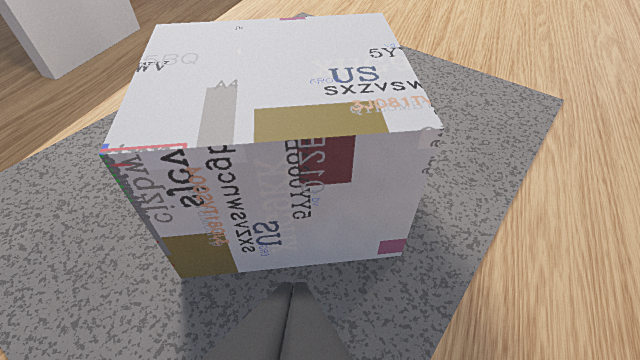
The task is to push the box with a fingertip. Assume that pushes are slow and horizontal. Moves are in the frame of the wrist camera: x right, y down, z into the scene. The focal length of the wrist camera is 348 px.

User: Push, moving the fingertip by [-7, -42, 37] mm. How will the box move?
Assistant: It slides along with almost no turn.

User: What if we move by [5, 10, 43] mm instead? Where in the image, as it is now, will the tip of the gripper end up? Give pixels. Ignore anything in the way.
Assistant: [311, 290]

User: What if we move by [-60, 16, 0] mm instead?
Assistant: [132, 342]
